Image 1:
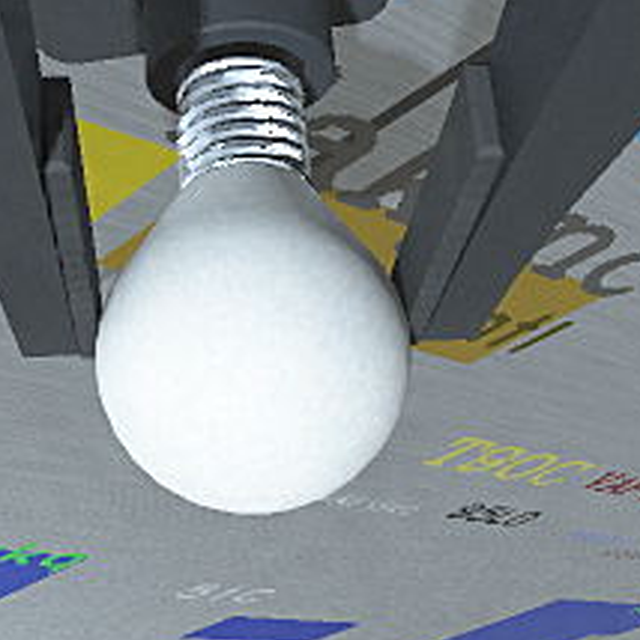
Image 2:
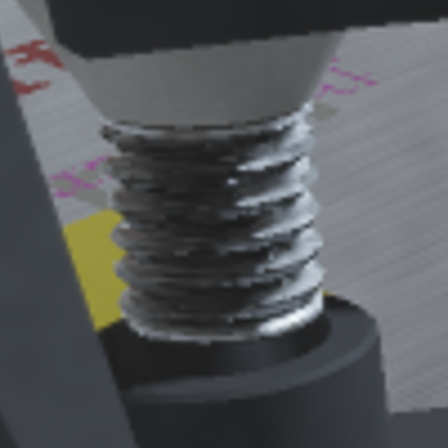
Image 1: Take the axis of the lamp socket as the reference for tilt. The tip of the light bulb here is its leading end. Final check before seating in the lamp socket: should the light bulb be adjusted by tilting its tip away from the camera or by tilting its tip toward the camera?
It should be adjusted by tilting its tip 4° toward the camera.

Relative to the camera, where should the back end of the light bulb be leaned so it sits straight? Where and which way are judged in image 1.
Away from the camera

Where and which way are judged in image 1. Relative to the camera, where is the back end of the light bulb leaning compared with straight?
Toward the camera
